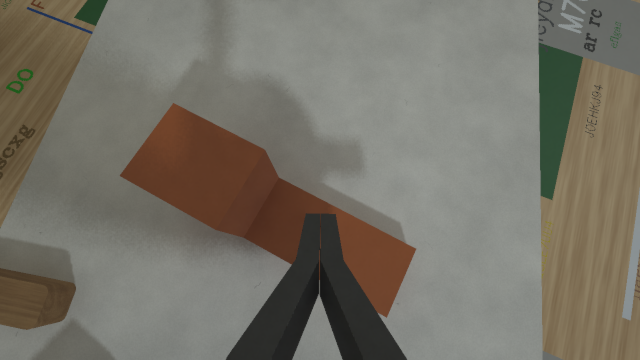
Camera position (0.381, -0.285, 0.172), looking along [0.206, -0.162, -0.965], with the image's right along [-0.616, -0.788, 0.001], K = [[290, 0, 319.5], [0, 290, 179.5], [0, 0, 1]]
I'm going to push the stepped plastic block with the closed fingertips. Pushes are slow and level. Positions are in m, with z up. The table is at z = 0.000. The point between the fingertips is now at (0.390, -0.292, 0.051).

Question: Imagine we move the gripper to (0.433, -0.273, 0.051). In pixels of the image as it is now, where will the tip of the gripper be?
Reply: (223, 179)

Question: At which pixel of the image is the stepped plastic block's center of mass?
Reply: (254, 201)

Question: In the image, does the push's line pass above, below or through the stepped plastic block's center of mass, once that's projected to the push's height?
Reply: Through it

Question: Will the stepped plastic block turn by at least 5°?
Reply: No

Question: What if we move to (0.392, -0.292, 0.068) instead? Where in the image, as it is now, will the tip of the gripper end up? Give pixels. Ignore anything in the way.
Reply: (317, 223)
